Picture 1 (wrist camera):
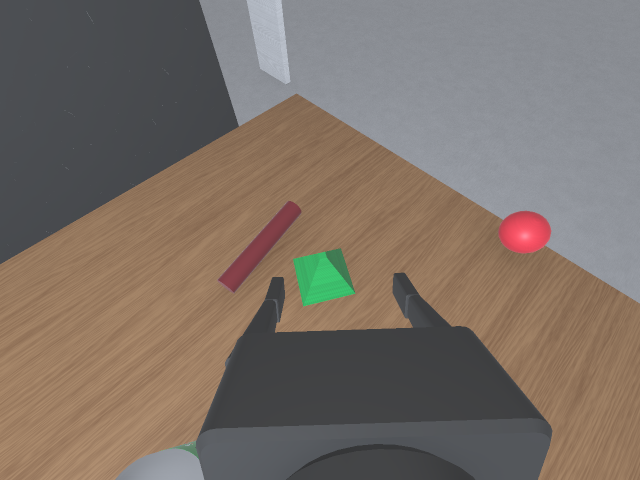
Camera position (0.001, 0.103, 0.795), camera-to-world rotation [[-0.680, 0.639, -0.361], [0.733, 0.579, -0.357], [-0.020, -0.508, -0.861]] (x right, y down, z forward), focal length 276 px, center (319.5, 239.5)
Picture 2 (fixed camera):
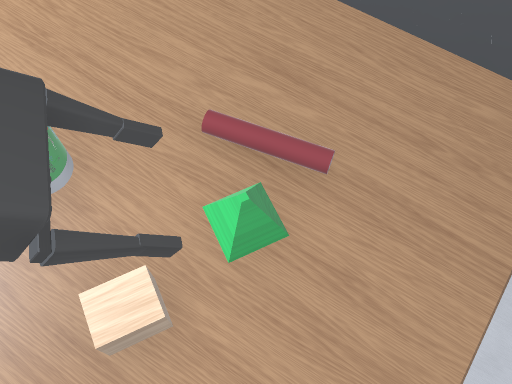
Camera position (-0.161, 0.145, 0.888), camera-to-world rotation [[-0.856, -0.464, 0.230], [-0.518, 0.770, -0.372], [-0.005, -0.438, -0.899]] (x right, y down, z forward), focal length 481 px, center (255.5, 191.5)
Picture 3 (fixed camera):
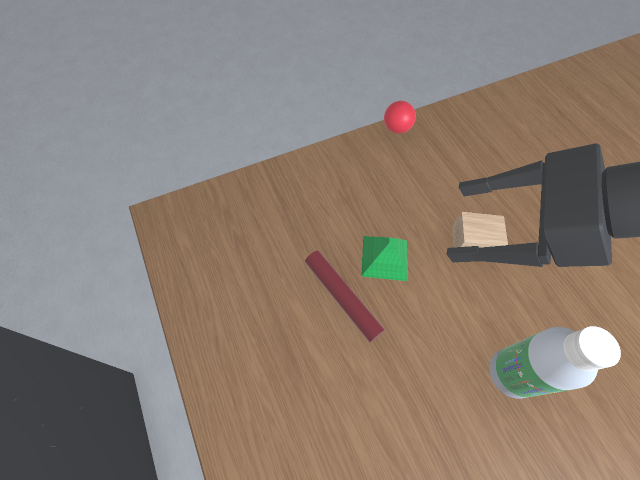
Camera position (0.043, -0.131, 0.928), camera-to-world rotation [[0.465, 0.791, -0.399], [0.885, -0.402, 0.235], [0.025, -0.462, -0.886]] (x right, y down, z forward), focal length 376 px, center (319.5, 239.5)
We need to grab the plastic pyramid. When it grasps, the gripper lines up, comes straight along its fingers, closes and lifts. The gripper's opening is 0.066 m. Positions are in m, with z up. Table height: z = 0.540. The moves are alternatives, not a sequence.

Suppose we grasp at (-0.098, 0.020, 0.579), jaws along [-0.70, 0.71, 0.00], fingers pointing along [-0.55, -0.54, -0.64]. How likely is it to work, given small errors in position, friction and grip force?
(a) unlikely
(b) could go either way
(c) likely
a

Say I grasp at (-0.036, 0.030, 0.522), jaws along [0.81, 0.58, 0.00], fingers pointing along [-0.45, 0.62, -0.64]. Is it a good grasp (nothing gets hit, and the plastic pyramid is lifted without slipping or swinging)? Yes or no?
No
